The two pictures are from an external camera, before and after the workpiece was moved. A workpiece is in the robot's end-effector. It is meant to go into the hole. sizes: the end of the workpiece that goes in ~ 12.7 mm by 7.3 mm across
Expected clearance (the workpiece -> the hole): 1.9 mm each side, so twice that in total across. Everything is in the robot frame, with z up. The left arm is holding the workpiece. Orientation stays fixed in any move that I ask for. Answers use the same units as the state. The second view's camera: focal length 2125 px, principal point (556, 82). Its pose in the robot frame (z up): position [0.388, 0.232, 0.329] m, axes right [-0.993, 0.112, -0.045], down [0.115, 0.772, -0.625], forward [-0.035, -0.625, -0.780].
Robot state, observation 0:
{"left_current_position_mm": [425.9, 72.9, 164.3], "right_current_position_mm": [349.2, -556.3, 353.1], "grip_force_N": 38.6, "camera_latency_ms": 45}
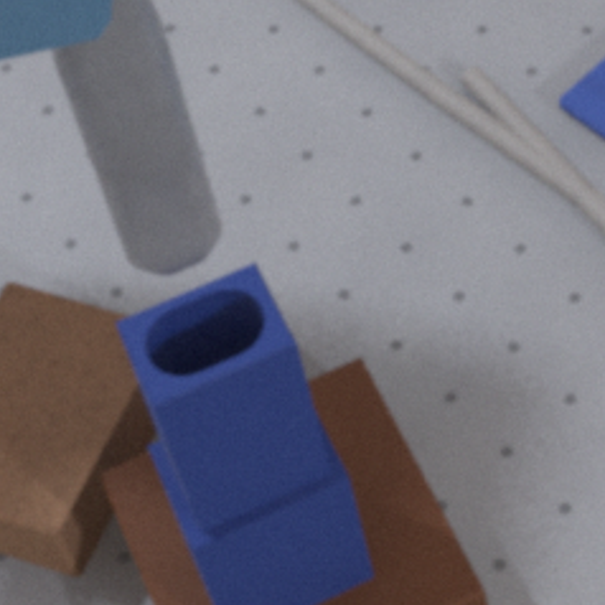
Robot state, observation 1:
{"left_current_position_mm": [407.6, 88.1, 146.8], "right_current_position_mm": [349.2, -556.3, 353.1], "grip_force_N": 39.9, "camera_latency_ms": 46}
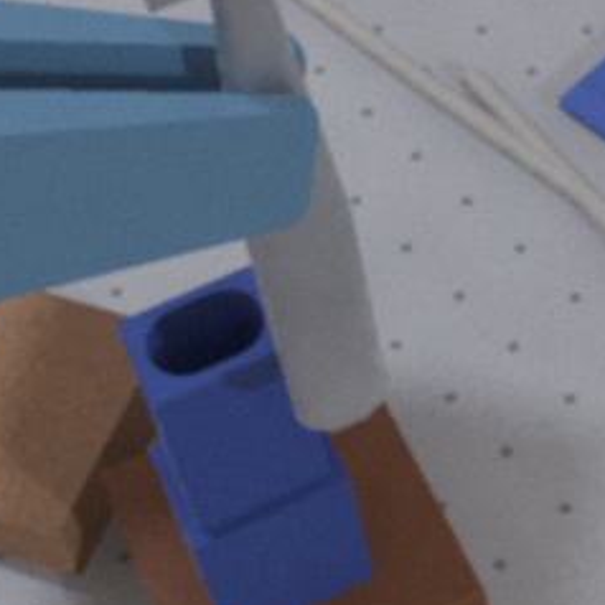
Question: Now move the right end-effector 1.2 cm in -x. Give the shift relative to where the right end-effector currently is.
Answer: [-12.0, 0.0, 0.0]
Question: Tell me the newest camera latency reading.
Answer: 46 ms
